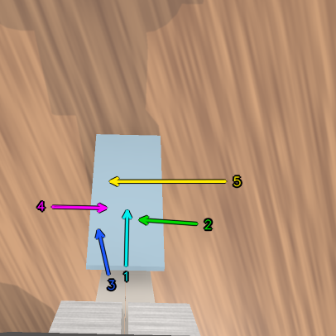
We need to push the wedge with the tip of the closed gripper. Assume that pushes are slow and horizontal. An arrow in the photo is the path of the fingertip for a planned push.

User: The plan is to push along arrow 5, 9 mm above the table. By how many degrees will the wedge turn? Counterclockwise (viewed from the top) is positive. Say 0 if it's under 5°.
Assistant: 32
